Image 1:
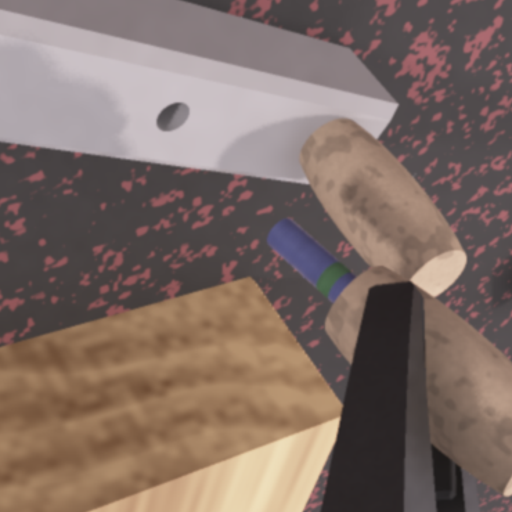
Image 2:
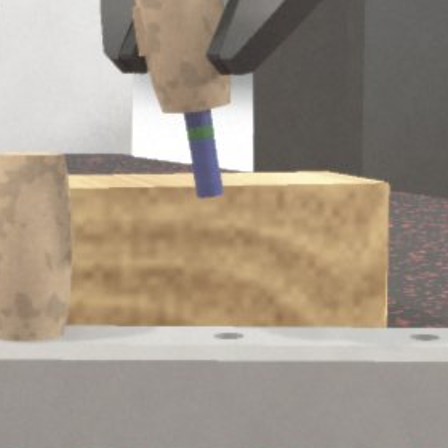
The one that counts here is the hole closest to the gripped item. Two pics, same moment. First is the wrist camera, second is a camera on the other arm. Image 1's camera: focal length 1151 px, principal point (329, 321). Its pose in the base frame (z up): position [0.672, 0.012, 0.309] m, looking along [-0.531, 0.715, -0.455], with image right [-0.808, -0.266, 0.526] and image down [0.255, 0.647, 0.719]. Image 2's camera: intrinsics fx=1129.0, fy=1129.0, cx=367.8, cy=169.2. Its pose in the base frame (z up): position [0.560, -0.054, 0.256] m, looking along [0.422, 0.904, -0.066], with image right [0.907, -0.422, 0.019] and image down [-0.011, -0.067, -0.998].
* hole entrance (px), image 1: (173, 117)
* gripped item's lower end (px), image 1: (279, 231)
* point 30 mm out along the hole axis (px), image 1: (305, 299)
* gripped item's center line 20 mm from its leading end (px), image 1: (407, 345)
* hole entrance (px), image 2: (228, 335)
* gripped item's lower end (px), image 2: (210, 194)
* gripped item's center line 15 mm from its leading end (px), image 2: (193, 88)
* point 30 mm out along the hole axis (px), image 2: (231, 124)
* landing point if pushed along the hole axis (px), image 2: (209, 336)
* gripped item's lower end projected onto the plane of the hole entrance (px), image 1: (193, 115)
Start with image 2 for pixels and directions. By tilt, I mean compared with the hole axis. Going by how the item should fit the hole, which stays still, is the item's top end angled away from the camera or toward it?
The top end is angled 6 degrees toward the camera.
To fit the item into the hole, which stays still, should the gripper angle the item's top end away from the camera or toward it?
Angle the top end 6 degrees away from the camera.
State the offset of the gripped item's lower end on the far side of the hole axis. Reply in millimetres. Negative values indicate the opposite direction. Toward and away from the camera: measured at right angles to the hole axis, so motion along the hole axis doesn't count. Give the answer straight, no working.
-0.5
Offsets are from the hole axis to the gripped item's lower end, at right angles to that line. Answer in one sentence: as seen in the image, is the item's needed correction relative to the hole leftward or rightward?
Its needed correction is rightward.
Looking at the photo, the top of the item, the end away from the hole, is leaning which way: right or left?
left
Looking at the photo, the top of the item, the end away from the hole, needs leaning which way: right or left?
right
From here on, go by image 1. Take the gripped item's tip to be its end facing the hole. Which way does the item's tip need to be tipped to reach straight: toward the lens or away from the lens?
Away from the lens, by 4°.
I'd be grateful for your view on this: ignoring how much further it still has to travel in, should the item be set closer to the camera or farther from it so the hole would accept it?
closer
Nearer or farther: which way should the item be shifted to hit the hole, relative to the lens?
Nearer
